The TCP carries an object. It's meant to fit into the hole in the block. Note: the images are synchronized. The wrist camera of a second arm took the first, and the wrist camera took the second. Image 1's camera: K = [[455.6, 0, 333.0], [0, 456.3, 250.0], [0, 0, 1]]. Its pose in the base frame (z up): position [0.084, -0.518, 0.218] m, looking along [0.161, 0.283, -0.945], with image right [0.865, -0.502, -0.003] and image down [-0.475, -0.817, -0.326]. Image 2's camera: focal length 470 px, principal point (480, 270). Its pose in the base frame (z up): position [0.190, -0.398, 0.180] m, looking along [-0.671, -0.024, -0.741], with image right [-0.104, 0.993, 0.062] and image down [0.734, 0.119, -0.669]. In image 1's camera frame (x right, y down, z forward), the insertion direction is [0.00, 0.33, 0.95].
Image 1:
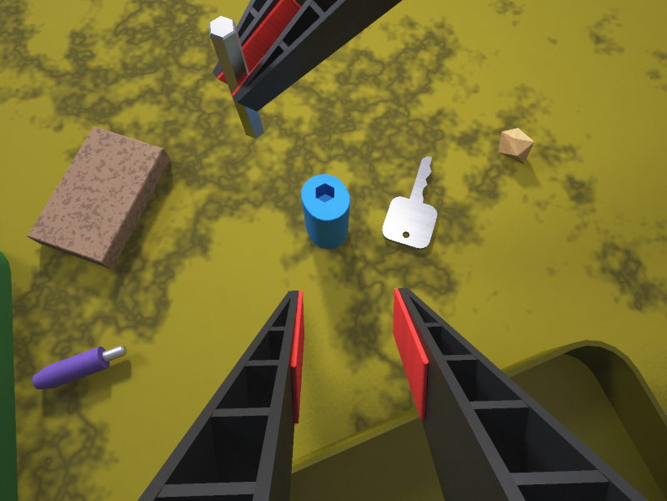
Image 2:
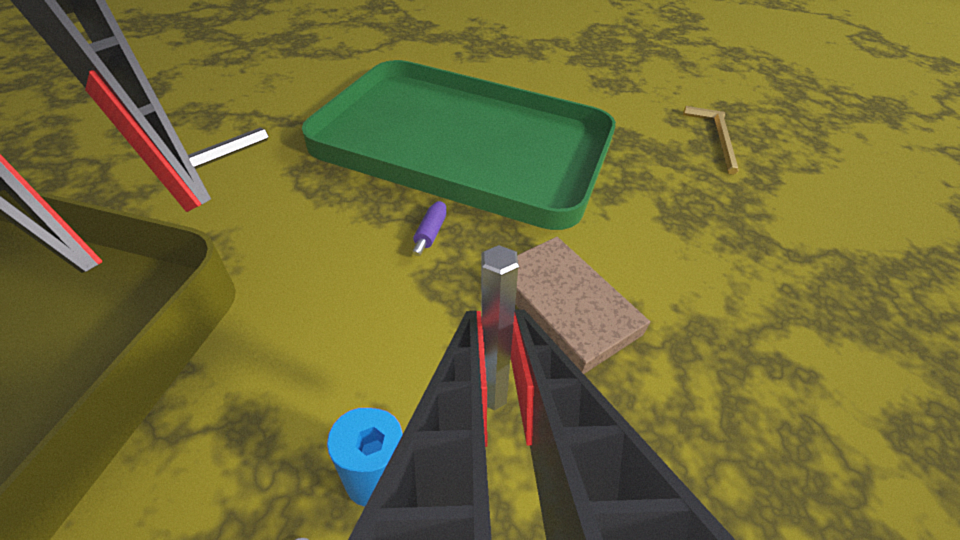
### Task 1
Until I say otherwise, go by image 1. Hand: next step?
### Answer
Tilt the object's upper end 4° away from the camera, pivoting on its tip. Roll it 8° clockwise, as seen from its upper end. Move the object 27.4 mm right and 32.7 mm toward the camera. Then guide it straight in.
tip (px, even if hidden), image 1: (254, 129)
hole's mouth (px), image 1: (324, 192)
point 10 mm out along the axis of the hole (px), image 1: (324, 183)
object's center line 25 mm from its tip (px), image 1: (245, 99)
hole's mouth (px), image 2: (370, 440)
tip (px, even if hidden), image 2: (493, 398)
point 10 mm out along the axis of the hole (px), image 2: (366, 428)
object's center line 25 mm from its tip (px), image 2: (495, 356)
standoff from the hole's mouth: 12.1 mm
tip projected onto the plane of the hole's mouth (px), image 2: (490, 413)
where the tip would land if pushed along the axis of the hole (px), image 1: (258, 143)

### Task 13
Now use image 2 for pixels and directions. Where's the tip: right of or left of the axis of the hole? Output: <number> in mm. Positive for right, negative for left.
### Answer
+42.1

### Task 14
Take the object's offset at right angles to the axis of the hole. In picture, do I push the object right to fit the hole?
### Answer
No
